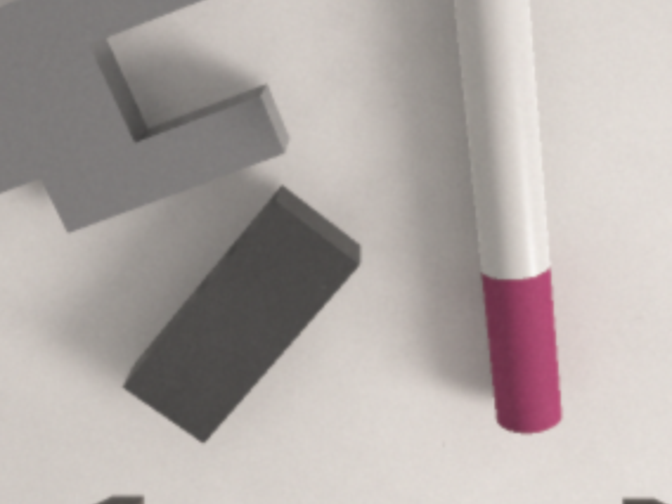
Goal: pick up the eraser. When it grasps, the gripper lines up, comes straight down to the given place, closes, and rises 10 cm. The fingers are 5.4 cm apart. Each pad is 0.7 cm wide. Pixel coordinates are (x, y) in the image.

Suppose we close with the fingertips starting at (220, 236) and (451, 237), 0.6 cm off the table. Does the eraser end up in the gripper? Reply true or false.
false
